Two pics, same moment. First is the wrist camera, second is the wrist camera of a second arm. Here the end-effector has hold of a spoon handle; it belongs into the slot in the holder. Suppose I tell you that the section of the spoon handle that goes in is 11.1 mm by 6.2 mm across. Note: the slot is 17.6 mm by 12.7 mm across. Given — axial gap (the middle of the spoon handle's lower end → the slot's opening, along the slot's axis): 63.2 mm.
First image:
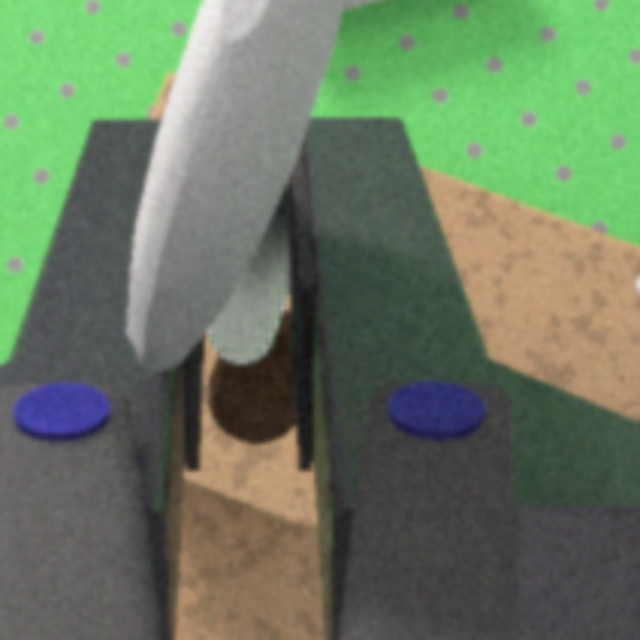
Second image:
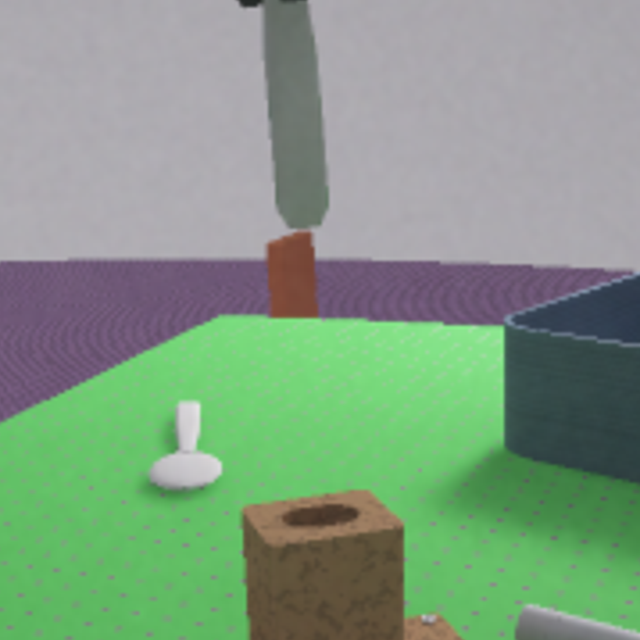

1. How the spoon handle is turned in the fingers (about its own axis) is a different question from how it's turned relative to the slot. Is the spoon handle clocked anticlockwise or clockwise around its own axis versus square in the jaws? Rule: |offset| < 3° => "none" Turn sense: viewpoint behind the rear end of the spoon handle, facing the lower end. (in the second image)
clockwise
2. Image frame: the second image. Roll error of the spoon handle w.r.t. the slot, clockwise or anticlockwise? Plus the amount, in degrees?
0°
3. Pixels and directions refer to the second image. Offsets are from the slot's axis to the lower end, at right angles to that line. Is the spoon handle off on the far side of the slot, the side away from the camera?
Yes
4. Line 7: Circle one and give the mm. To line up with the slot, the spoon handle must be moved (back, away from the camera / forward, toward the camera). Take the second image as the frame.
Forward, toward the camera, 2 mm
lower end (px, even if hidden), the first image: [250, 309]
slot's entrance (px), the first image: [263, 374]
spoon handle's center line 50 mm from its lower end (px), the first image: [249, 231]
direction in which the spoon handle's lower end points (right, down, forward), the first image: [0.01, 0.28, 0.96]
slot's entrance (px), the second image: [320, 515]
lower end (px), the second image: [304, 227]
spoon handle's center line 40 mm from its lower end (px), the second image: [288, 35]
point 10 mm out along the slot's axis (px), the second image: [318, 472]
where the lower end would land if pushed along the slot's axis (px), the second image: [320, 512]
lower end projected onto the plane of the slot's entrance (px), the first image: [250, 366]
